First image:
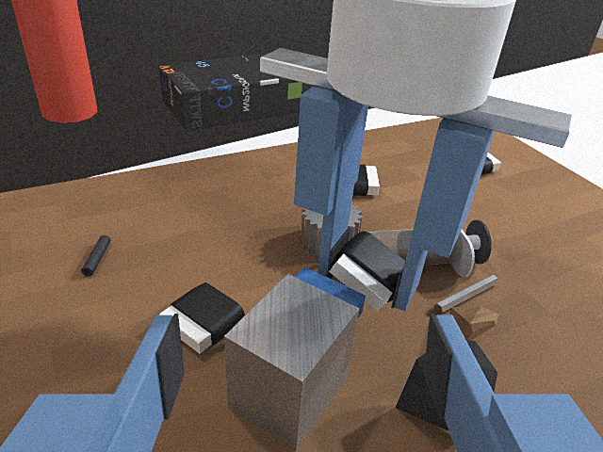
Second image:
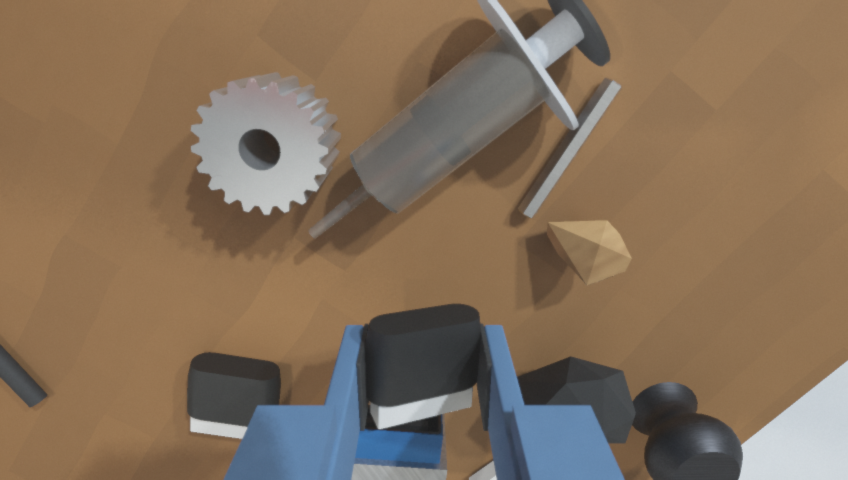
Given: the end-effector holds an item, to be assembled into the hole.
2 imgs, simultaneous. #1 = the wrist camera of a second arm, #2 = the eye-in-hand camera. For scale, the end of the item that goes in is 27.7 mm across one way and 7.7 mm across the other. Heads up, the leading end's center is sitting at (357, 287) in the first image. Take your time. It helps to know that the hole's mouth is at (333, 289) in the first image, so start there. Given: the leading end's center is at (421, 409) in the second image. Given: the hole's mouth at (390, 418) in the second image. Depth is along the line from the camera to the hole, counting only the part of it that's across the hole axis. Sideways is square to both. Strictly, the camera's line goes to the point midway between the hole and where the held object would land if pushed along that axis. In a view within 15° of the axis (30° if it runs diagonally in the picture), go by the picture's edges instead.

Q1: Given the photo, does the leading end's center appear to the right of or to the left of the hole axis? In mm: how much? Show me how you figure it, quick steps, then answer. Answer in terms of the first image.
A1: Leading end at (357, 287), hole at (333, 289)
Gap along the axis ≈ 5.7 mm
Pushed straight in, it lands at (350, 294)
Its miss has a component of 16.9 px right
Scale that way ≈ 2.33 px/mm
Offset = 16.9 / 2.33 = 7.3 mm
So: 7.3 mm right
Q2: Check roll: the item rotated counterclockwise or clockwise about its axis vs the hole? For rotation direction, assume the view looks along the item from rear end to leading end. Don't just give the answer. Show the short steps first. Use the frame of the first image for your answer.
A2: Across its leading end, its midline runs from (332, 267) to (382, 307)
Matched to the hole, that would run from (329, 275) to (386, 299)
So it's rolled about 22° counterclockwise
So: counterclockwise
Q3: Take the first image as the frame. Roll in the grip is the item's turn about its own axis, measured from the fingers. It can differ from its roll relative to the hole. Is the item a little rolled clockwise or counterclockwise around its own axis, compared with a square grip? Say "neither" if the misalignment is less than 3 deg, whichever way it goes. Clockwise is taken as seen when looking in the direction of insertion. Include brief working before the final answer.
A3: Across its leading end, its midline runs from (332, 267) to (382, 307)
Square in the fingers, that would run from (329, 275) to (386, 299)
So it's rolled about 22° counterclockwise
So: counterclockwise
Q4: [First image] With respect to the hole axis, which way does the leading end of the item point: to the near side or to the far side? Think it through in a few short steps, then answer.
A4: Leading end at (357, 287)
20 mm back along its center line: (374, 263)
If it were straight, that would be at (377, 262)
The difference has a component of 1.8 px to the far side
At about 1.56 px/mm, that's 1.8 / 1.56 = 1.2 mm
Its rear end leans asin(1.2 / 20) = 3° that way, so its leading end points to the near side
So: near side
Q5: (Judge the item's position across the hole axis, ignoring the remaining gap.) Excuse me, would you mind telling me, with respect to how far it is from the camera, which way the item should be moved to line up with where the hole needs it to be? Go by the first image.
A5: Farther from the camera
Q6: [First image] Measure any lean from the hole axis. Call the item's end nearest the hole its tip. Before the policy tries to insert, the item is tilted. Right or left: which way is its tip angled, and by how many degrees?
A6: Right, 2 degrees
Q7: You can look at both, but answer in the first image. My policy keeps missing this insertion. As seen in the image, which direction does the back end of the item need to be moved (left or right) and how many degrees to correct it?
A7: Right, 2 degrees
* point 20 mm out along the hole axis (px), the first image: (354, 265)
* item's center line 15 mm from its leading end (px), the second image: (423, 363)
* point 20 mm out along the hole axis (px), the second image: (394, 360)
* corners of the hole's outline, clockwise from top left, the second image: (343, 405), (438, 412), (438, 432), (339, 425)
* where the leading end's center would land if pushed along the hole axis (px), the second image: (419, 425)
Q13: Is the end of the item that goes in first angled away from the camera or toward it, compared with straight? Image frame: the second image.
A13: toward
